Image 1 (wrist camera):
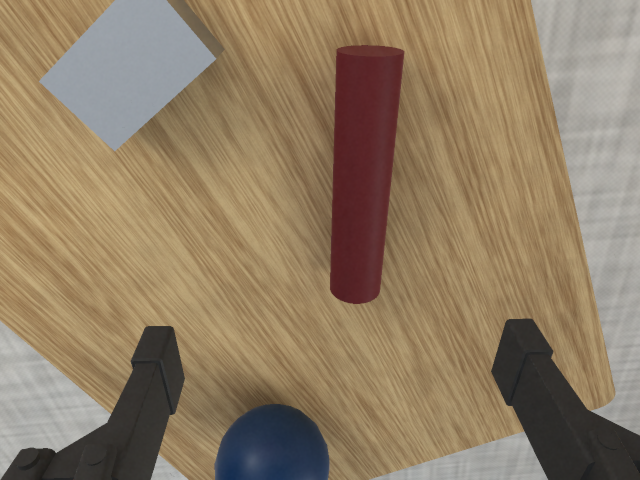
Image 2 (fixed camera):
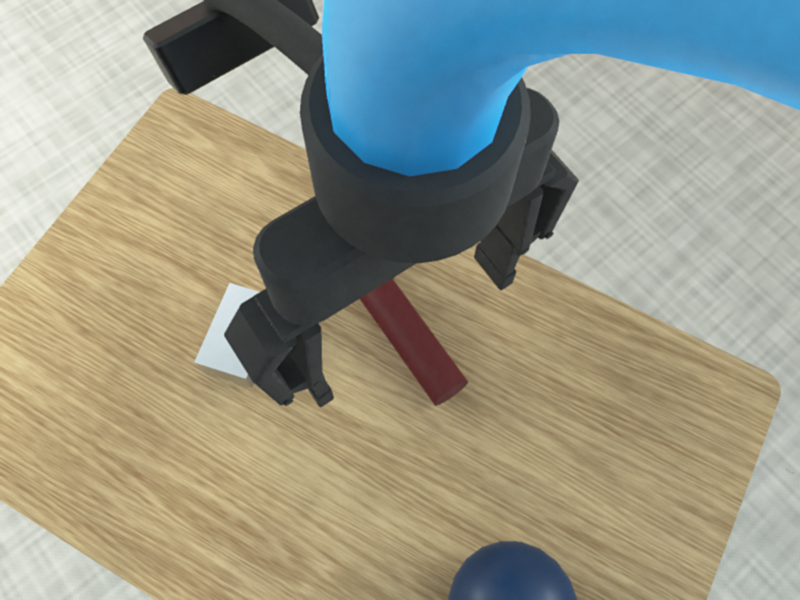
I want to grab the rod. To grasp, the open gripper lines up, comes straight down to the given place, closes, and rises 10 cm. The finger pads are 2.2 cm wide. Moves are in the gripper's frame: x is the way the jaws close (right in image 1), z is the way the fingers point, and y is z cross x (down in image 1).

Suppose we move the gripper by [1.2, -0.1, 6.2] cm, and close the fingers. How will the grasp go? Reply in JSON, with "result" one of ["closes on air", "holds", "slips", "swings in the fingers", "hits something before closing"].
{"result": "slips"}

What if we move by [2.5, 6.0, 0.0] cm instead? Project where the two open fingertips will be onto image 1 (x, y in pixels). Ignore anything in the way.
[269, 460] and [528, 452]

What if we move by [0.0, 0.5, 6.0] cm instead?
[213, 261] and [445, 257]

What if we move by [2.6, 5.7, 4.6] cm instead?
[275, 367] and [490, 362]

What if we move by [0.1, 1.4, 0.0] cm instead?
[191, 384] and [492, 376]

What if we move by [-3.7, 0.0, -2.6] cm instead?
[18, 428] and [399, 418]

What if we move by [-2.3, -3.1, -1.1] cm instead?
[66, 302] and [454, 295]

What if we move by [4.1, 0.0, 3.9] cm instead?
[305, 278] and [560, 274]
